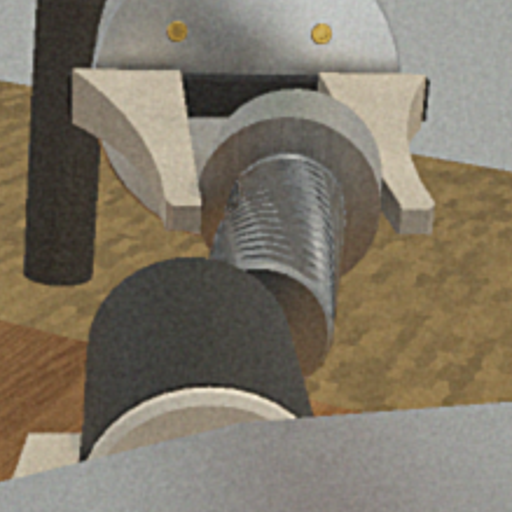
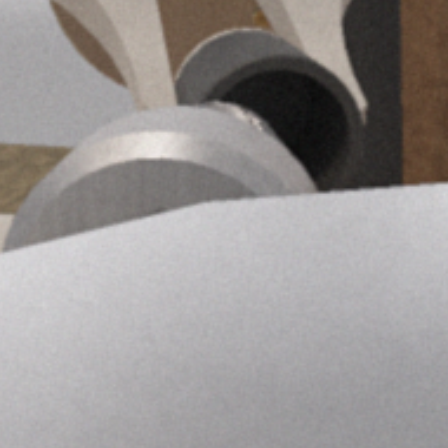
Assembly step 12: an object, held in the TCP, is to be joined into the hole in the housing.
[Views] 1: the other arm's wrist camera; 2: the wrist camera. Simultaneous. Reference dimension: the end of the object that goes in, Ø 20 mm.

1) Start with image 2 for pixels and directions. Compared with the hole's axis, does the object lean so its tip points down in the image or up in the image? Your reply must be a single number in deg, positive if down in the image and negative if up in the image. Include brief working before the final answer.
Tip at x=216, y=170
20 mm back along its center line: x=204, y=198
If it were straight, that would be at x=234, y=203
The difference has a component of 4.0 px up in the image
At about 7.79 px/mm, that's 4.0 / 7.79 = 0.5 mm
Its rear end leans asin(0.5 / 20) = 1° that way, so its tip points down in the image
=> 1
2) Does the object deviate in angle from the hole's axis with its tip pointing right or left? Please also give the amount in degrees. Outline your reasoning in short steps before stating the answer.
Tip at x=216, y=170
20 mm back along its center line: x=204, y=198
If it were straight, that would be at x=234, y=203
The difference has a component of 29.6 px left
At about 8.0 px/mm, that's 29.6 / 8.0 = 3.7 mm
Its rear end leans asin(3.7 / 20) = 11° that way, so its tip points right
=> right, 11°
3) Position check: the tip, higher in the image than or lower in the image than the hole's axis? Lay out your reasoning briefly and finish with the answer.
Tip at x=216, y=170, hole at x=277, y=141
Gap along the axis ≈ 11.1 mm
Pushed straight in, it lands at x=208, y=154
Its miss has a component of 13.1 px down in the image
Scale that way ≈ 6.64 px/mm
Offset = 13.1 / 6.64 = 2.0 mm
=> lower
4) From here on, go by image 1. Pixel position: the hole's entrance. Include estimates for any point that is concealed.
x=188, y=351
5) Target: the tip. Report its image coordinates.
x=260, y=330
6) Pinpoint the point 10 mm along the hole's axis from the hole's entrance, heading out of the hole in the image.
x=185, y=319
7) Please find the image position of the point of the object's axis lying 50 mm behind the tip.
x=287, y=205
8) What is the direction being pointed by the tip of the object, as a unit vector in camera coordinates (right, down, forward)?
[-0.17, 0.45, -0.88]
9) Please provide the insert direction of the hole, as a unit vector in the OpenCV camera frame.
[0.01, 0.44, -0.90]
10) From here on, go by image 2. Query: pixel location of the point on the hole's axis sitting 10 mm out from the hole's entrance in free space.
x=288, y=154
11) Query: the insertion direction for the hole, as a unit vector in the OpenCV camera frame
[0.00, -0.19, 0.98]
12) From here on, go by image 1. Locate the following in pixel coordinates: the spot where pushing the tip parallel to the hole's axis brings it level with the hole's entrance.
x=268, y=366
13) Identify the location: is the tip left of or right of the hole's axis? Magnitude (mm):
right, 9.6 mm
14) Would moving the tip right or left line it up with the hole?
left
